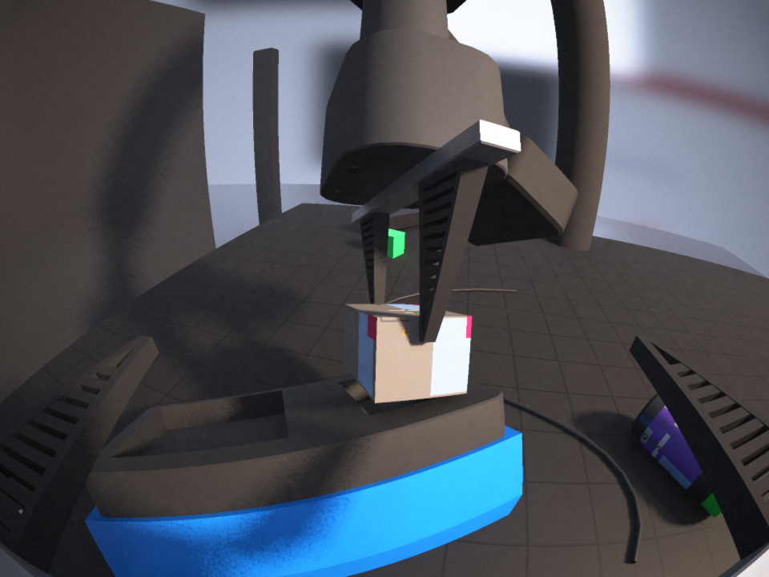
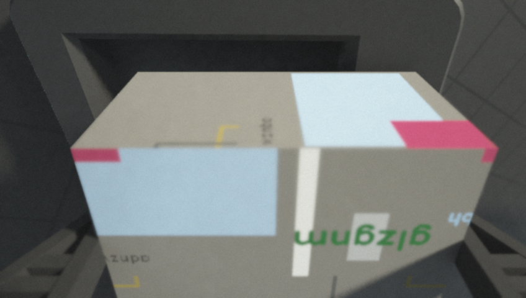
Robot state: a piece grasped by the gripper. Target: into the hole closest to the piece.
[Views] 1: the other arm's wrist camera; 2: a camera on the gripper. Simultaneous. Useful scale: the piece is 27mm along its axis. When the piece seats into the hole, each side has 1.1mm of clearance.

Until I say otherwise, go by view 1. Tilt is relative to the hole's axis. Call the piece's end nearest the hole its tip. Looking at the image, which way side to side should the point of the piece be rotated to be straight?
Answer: Right
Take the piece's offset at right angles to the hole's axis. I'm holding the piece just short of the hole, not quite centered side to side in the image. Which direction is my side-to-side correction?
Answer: Leftward.
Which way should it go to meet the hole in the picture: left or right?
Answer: Left
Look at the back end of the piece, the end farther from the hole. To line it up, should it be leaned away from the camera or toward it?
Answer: Away
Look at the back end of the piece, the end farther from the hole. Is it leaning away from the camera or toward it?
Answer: Toward it
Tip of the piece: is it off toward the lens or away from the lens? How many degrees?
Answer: Away from the lens, 2°
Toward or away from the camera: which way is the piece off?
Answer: Toward the camera
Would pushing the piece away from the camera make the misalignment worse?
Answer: No
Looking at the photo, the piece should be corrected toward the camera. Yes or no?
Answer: No
